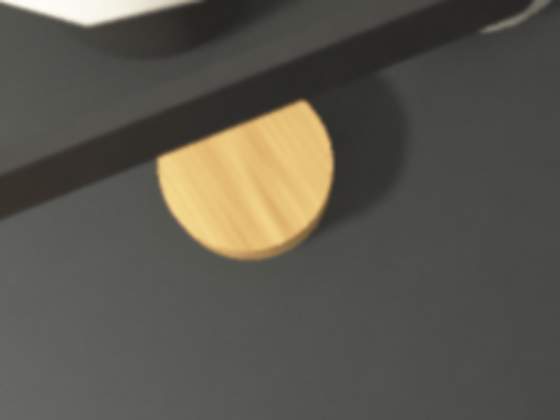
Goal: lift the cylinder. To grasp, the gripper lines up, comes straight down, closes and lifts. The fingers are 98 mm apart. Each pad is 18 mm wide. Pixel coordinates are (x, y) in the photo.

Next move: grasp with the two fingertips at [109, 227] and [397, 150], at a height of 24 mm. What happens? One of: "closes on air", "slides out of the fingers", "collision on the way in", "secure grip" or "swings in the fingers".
secure grip
